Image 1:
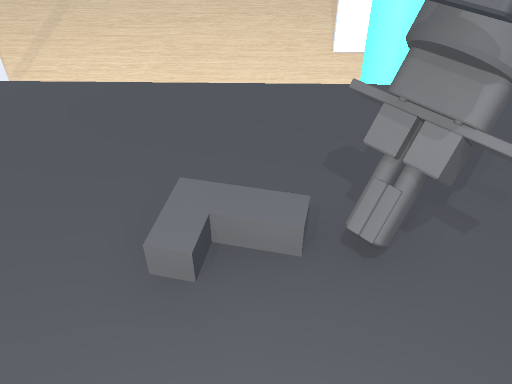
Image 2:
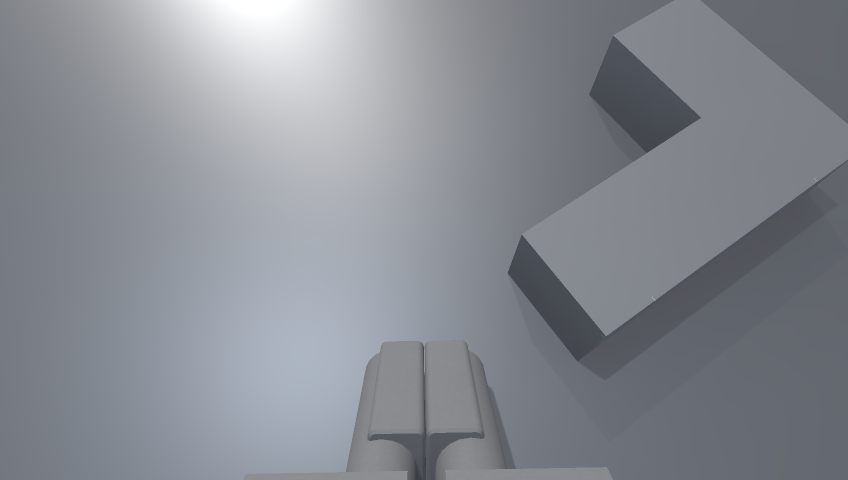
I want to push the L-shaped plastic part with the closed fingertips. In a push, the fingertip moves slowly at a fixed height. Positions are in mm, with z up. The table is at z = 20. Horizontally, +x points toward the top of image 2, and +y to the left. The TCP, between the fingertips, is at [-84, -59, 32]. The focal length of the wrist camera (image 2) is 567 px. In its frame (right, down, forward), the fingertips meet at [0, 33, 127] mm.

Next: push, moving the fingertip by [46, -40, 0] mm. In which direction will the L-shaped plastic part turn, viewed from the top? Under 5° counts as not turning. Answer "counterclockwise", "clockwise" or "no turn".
clockwise

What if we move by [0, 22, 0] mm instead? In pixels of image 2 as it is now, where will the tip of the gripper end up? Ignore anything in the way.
[328, 389]

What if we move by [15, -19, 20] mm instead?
[516, 296]

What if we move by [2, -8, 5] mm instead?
[461, 374]
